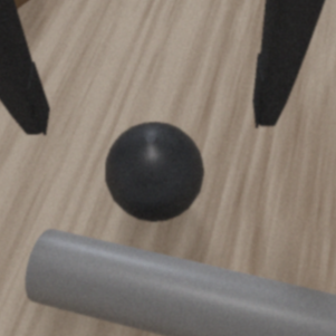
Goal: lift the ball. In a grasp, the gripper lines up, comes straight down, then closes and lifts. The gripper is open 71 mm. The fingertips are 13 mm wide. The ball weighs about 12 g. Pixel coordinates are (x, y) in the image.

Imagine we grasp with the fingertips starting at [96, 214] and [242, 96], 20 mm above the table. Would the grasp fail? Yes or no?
No
